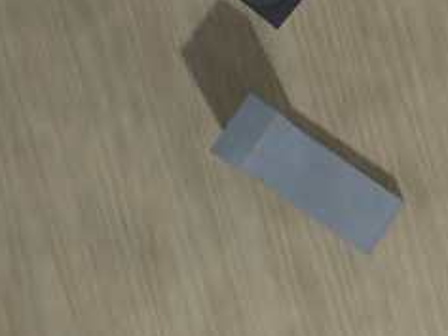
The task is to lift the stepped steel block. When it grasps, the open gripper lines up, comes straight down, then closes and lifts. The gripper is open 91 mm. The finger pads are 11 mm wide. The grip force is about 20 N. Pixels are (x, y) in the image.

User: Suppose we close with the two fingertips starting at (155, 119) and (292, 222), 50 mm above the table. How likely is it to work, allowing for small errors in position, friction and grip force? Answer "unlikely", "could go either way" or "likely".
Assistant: could go either way
